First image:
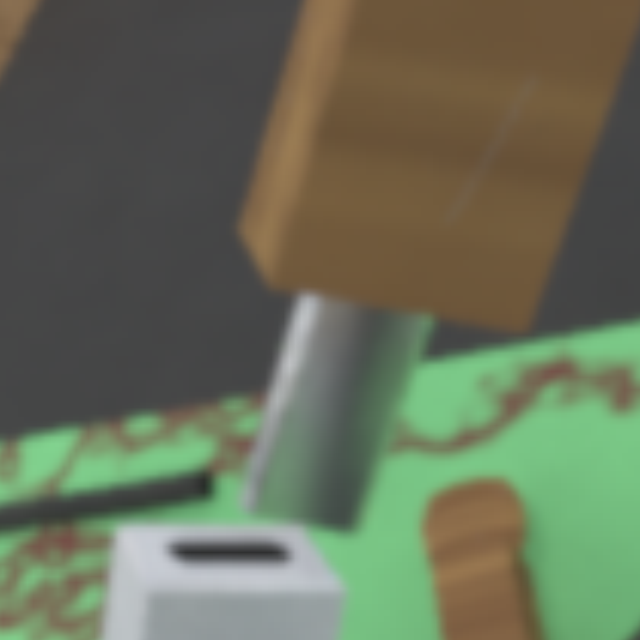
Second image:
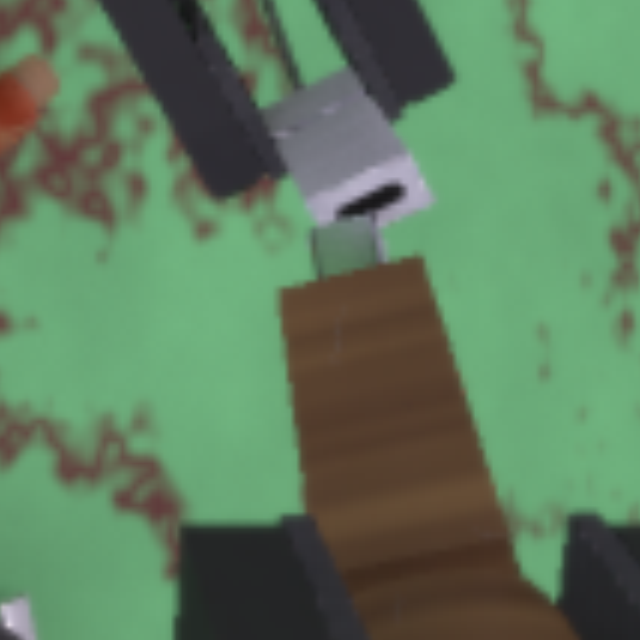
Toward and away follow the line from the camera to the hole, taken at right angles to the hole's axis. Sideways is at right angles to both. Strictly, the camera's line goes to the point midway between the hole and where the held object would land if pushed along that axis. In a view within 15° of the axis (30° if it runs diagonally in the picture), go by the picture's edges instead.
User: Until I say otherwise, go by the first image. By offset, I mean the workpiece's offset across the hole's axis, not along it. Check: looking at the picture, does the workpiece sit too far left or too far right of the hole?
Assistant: Too far right

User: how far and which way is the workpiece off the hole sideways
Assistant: 2.9 mm right

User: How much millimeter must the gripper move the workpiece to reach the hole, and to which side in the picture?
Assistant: 2.9 mm to the left

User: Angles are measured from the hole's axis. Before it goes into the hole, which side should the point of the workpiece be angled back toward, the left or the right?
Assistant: It should be angled back toward the right.

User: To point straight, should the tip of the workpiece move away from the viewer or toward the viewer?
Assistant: away

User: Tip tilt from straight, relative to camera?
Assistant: 3° toward the camera.

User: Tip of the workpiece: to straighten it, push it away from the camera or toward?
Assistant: Away

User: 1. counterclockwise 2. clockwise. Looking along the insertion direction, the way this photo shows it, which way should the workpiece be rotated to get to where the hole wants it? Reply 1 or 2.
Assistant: 1
